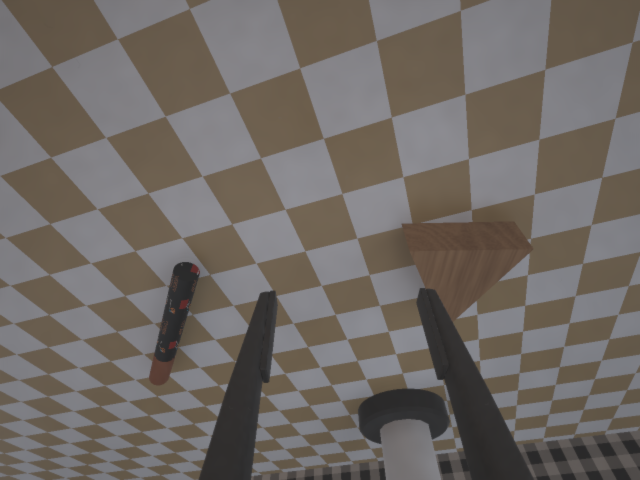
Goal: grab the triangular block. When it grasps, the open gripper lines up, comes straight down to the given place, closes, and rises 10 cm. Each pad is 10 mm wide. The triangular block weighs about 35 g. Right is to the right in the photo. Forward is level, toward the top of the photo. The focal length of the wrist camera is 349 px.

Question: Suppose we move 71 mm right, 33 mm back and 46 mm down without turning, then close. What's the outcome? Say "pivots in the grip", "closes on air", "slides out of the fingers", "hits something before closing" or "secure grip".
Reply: secure grip

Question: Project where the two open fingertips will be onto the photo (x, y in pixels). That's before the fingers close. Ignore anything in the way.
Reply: [406, 273] and [509, 272]

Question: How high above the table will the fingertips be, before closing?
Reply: 18 mm

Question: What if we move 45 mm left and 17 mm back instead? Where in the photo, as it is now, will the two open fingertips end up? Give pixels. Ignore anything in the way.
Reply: [183, 321] and [314, 319]

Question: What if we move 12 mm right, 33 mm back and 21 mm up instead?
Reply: [306, 381] and [442, 379]

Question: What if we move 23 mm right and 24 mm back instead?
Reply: [328, 330] and [455, 328]

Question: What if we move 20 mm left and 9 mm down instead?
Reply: [234, 283] and [368, 280]
